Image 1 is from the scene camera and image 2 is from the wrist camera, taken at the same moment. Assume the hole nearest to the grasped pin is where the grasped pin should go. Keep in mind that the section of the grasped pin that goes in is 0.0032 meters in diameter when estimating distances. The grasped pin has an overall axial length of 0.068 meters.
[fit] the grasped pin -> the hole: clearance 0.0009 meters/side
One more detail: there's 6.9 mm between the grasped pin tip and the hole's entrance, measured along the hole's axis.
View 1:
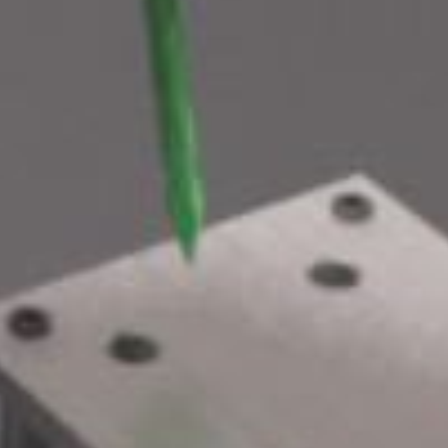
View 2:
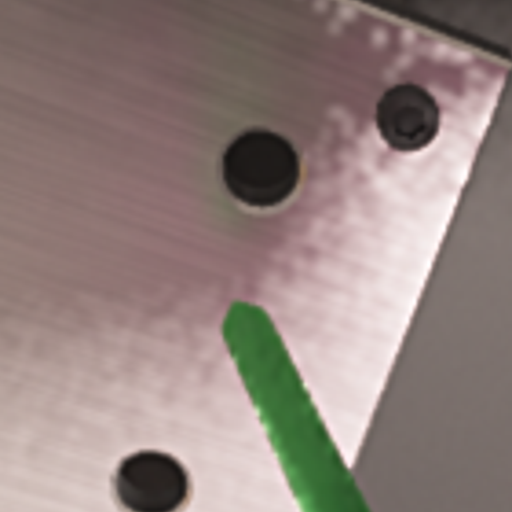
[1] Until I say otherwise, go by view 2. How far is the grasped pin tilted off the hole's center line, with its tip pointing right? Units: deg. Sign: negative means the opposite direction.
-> -8

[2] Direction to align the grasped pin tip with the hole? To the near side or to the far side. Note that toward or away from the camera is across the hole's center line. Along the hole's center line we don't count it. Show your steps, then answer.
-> View 2: tip at (235, 303), hole at (261, 171)
View 1: tip at (190, 263), hole at (133, 346)
Let g be the gap along the axis, d the offset away from view 2's camera, and s the offset to the right in view 2
s ≈ -2.1 mm
In view 2 it looks 8.0 mm out along the axis: 0.3 g + 0.95 d + 0.02 s = 8.0
In view 1 it looks 8.0 mm out along the axis: 0.82 g + 0.48 d + 0.3 s = 8.0
Solving: g = 6.8 mm, d = 6.3 mm
Answer: near side

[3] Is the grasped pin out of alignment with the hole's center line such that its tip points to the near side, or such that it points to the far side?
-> far side

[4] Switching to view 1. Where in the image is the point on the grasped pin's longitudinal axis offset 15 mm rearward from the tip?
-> (174, 124)

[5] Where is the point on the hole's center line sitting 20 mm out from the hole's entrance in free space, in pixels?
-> (141, 166)

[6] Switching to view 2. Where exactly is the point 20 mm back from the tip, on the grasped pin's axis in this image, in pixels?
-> (292, 422)

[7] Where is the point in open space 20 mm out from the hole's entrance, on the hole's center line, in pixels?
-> (269, 283)

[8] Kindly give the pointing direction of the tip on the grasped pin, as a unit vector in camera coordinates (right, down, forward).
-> [-0.28, -0.49, 0.83]

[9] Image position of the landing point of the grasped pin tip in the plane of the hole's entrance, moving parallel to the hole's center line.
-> (234, 265)

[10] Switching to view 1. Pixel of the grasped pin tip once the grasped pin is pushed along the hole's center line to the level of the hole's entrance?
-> (187, 323)

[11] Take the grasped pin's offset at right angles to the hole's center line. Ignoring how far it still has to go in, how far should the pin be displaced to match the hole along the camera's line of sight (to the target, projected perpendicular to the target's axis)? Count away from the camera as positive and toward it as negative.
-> -4.3 mm
